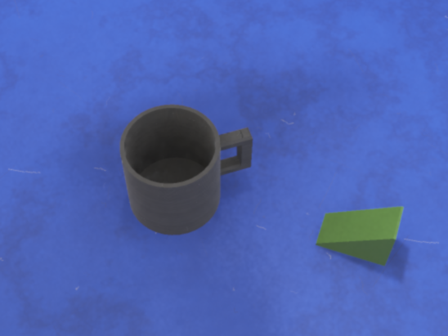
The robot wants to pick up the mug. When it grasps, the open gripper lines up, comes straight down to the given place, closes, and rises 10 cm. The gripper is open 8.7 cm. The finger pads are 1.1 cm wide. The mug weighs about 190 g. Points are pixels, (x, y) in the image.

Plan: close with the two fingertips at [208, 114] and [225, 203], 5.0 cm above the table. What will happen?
It's held firmly, and lifts cleanly.
